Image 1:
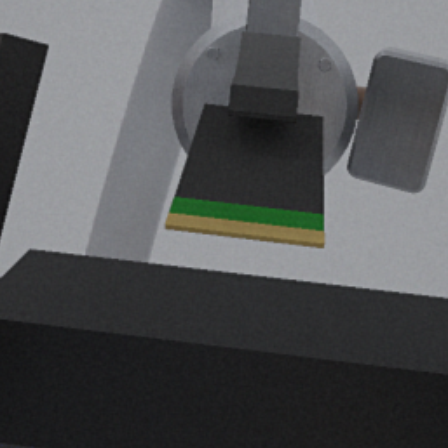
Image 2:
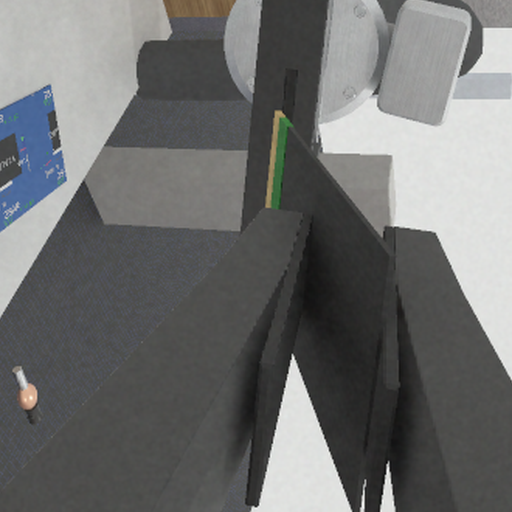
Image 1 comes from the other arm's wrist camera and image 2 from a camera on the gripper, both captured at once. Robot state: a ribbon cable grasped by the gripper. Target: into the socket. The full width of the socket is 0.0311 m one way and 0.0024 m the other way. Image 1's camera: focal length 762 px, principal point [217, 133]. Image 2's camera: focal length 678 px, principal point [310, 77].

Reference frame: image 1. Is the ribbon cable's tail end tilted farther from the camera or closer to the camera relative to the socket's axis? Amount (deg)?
Closer, 16.6°

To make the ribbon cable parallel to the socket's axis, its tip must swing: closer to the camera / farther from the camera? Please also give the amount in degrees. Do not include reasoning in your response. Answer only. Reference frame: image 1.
Closer, 16.6°

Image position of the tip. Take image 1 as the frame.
[243, 236]

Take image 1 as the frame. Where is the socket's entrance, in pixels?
[230, 316]

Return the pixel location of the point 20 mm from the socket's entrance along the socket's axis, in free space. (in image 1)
[237, 267]

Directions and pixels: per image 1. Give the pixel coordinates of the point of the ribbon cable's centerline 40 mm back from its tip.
[258, 140]

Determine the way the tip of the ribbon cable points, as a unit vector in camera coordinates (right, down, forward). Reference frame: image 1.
[-0.12, 0.44, -0.89]

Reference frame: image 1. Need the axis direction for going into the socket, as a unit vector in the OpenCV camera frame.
[-0.08, 0.17, -0.98]

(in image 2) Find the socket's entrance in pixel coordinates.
[284, 135]

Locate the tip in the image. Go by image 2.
[270, 190]

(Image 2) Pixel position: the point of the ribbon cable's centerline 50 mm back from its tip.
[355, 355]

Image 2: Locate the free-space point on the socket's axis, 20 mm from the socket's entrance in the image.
[277, 162]

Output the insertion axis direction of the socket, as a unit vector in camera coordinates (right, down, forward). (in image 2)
[0.04, -0.20, 0.98]

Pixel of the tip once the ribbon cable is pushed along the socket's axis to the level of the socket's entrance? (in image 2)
[285, 134]

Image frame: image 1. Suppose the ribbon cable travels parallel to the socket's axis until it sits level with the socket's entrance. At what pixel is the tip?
[231, 315]
